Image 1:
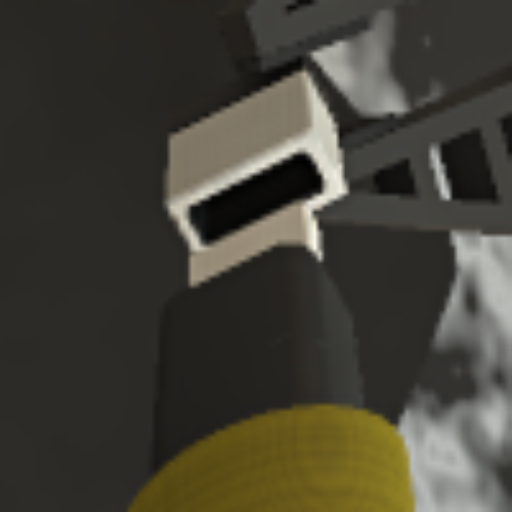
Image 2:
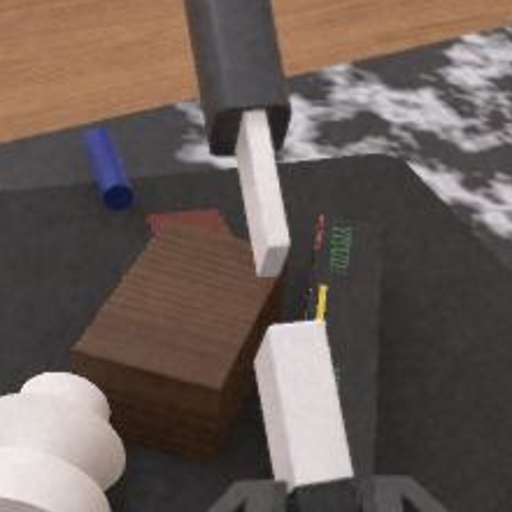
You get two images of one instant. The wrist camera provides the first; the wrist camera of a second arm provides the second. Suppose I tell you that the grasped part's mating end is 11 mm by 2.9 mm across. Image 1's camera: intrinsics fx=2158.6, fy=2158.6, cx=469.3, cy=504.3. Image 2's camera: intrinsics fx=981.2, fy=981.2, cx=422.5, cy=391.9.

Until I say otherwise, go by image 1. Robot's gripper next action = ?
It's lined up and straight, so slide it straight in.
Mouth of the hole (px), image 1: [255, 199]
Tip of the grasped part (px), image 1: [254, 240]
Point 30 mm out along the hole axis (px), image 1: [261, 330]
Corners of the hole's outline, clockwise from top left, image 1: [187, 211], [305, 153], [323, 187], [207, 245]
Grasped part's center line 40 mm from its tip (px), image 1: [261, 445]
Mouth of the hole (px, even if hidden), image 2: [286, 340]
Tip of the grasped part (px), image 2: [273, 262]
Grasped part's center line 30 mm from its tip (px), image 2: [235, 51]
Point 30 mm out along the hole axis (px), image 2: [246, 122]
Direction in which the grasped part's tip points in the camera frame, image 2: [0.20, 0.96, -0.20]
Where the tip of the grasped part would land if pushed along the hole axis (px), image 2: [288, 340]
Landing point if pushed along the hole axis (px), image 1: [252, 199]
